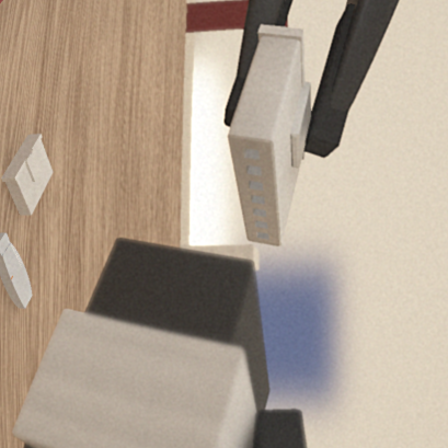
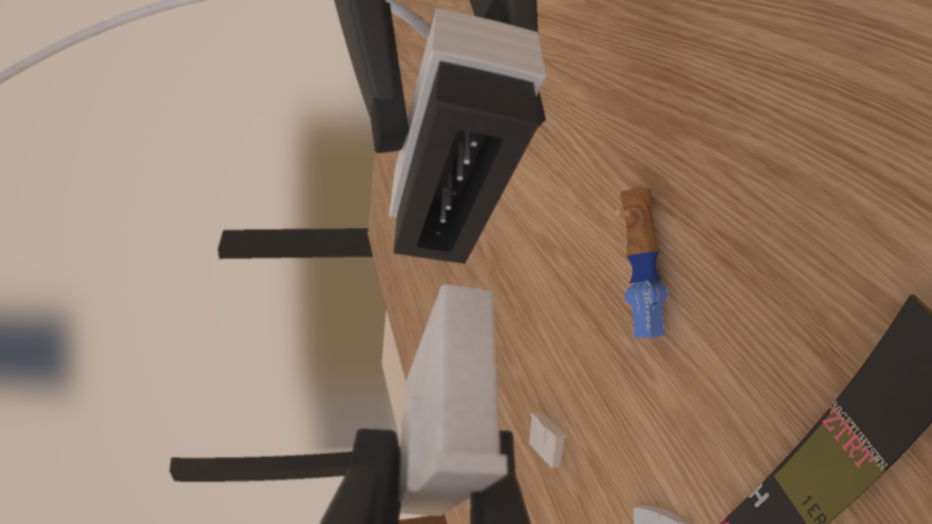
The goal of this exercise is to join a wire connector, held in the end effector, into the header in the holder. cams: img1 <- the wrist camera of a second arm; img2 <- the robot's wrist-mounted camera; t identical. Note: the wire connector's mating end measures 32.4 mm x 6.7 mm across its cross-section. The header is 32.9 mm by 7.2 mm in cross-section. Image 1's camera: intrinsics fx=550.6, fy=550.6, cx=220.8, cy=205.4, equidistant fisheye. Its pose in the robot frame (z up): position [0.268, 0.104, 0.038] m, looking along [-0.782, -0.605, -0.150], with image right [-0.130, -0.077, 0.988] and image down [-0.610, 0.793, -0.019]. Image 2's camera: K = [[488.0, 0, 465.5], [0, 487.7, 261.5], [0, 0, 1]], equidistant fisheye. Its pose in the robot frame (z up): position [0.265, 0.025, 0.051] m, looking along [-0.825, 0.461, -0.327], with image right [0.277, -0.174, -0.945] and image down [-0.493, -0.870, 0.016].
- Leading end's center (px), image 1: (257, 199)
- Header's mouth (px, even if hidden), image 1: (210, 329)
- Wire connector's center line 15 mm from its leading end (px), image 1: (277, 129)
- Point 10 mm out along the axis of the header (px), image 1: (228, 267)
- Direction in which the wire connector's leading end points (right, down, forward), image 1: [-0.26, 0.84, -0.47]
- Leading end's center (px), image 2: (441, 345)
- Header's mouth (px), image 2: (453, 200)
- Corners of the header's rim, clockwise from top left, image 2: (457, 129), (504, 138), (451, 252), (415, 247)
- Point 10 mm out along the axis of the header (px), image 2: (452, 249)
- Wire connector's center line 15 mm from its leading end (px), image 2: (439, 440)
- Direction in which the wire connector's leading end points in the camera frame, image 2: [0.00, -0.79, 0.61]
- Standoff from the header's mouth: 25 mm
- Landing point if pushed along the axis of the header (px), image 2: (446, 210)
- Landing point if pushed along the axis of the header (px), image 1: (217, 339)
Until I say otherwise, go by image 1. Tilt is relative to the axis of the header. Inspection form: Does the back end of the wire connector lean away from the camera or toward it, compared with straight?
The back end leans 6° toward the camera.
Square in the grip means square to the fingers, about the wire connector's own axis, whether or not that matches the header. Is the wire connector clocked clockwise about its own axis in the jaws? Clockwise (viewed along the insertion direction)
Yes
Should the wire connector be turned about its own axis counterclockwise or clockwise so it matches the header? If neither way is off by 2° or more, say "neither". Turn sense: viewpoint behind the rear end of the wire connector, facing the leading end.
neither
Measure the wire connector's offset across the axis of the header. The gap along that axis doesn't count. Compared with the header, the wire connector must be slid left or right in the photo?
Left
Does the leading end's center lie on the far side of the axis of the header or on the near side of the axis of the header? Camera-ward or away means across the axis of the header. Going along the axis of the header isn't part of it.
Far side
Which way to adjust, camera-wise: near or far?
Near.
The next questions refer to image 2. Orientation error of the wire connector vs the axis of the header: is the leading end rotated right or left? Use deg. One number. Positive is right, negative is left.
0
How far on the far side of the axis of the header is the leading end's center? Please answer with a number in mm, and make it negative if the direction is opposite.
3
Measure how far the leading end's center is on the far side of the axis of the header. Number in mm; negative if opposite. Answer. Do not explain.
3
